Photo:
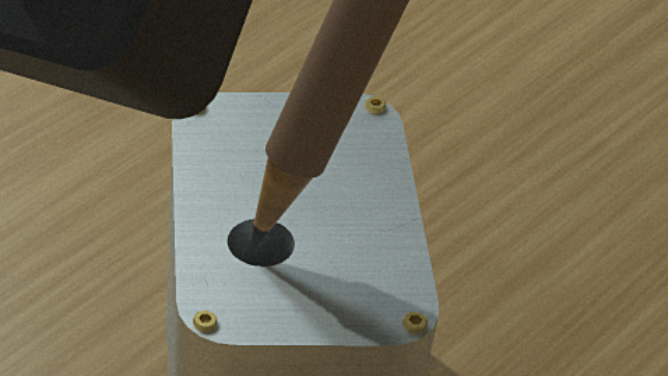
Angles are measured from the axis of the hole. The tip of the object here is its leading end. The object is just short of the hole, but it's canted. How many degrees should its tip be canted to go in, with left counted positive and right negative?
-17°
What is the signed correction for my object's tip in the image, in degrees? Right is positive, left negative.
17°
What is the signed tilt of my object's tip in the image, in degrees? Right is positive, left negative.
-17°
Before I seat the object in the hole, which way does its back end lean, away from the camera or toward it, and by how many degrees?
Away from the camera, by 8 degrees.
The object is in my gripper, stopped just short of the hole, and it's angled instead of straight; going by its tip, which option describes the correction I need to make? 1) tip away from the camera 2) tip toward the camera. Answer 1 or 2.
1
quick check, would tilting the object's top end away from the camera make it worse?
yes
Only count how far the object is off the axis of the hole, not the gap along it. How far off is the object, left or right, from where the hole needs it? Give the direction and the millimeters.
2 mm left
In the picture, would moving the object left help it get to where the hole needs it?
No
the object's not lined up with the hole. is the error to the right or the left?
to the left
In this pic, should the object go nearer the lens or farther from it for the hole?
Farther
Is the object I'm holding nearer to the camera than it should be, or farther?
It's nearer than it should be.
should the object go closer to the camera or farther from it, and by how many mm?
farther from the camera, 4 mm
